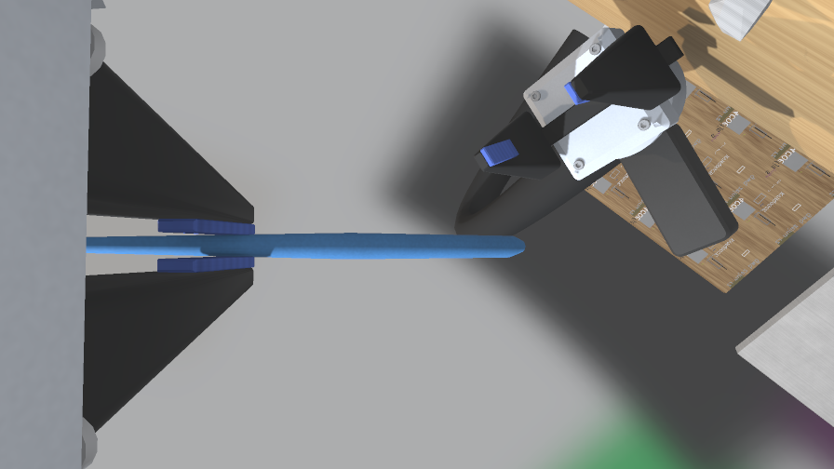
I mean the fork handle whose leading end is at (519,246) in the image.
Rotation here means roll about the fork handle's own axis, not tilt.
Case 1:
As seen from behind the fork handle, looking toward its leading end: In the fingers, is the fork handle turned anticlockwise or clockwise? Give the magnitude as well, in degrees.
15° anticlockwise
